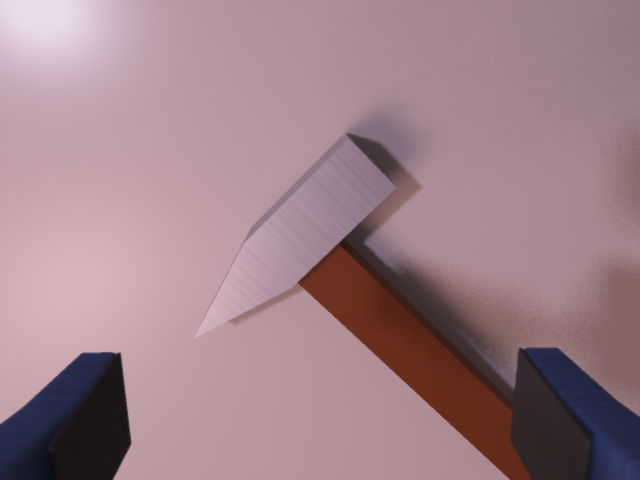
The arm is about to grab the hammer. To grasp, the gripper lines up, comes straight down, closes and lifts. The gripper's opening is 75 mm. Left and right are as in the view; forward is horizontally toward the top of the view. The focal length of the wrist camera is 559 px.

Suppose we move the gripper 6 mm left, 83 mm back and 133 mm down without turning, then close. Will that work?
No

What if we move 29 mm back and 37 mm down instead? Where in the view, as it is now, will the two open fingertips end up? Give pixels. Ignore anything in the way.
(181, 418) and (457, 415)

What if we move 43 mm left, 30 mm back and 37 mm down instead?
(22, 423) and (298, 420)
